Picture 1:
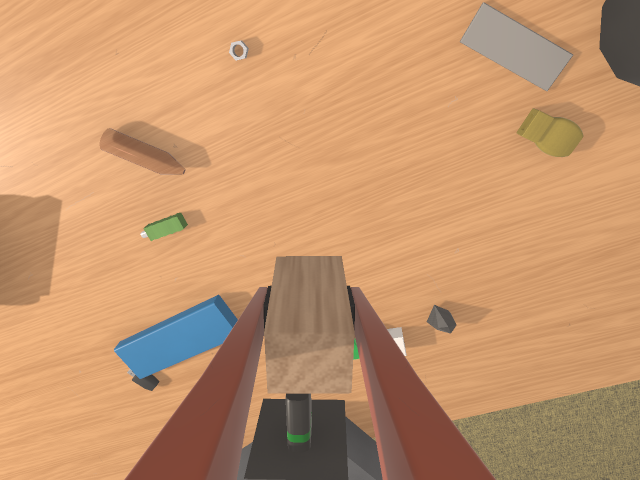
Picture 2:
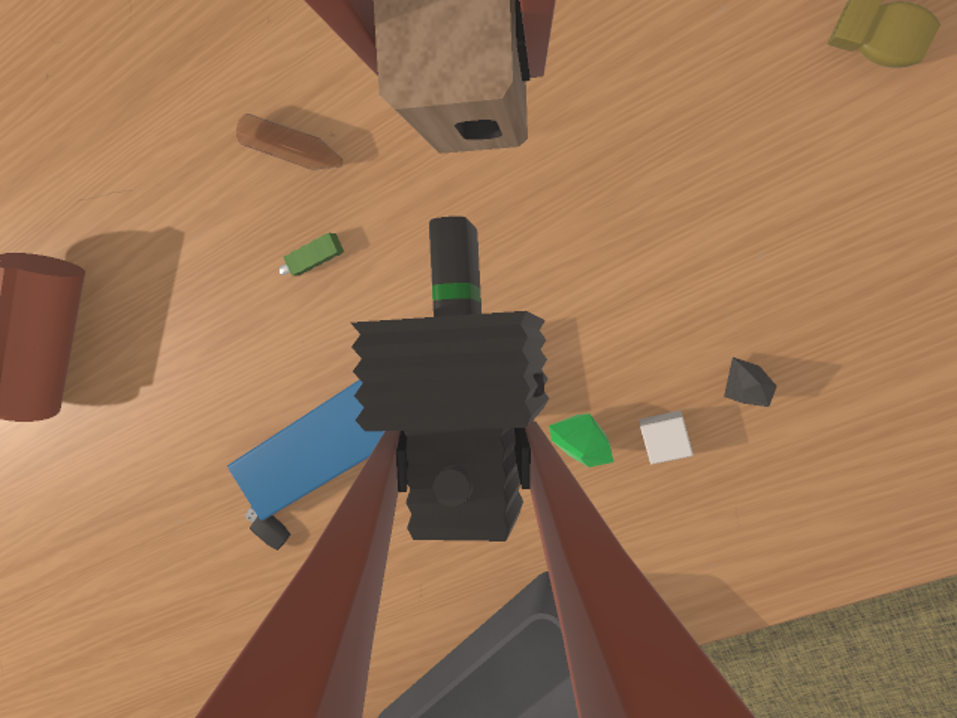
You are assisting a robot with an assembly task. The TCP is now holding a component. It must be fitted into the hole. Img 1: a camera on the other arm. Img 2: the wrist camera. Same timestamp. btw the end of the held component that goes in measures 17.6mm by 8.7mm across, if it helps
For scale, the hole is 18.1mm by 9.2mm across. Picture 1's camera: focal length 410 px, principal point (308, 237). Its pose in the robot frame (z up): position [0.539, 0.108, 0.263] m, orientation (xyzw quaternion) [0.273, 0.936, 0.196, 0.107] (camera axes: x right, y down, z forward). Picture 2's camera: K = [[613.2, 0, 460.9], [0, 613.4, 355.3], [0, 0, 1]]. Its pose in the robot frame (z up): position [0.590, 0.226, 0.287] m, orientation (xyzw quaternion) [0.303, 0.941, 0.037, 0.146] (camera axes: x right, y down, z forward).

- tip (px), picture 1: (298, 385)
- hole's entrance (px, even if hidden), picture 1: (317, 345)
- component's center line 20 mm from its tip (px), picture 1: (300, 429)
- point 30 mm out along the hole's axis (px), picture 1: (317, 409)
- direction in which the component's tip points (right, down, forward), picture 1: [-0.02, -0.96, -0.29]
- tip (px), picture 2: (453, 224)
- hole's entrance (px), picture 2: (479, 130)
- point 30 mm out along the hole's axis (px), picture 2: (485, 266)
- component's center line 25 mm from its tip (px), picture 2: (459, 332)
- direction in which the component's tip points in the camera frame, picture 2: [-0.05, -1.00, 0.00]
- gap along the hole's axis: 20.0 mm
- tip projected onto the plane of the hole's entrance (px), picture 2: (449, 135)
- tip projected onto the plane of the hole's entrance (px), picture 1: (297, 343)

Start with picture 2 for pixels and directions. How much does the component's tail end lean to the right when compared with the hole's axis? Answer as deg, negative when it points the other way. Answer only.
0

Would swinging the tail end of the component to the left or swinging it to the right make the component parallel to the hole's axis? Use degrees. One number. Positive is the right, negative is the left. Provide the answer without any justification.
0

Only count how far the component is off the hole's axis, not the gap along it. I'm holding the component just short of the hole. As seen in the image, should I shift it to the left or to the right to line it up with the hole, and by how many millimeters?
To the right, 6.8 mm

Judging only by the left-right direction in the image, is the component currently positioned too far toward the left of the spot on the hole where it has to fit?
Yes

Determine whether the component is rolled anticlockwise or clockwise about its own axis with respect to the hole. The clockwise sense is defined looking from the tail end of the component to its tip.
anticlockwise

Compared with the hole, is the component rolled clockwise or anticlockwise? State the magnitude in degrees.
3° anticlockwise

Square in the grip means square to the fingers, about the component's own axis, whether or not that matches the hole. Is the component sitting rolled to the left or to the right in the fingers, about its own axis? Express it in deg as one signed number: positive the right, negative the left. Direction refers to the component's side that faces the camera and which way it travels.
-13

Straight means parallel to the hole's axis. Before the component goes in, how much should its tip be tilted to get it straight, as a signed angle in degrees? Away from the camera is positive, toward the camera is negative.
-7°

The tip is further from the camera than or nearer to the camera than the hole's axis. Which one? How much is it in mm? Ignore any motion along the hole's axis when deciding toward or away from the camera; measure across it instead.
2.7 mm further

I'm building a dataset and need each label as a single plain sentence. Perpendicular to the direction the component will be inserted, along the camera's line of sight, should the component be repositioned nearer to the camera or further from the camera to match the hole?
It should be repositioned nearer to the camera.

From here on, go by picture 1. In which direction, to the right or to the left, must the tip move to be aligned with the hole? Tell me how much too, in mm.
7.1 mm right

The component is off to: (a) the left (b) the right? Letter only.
a
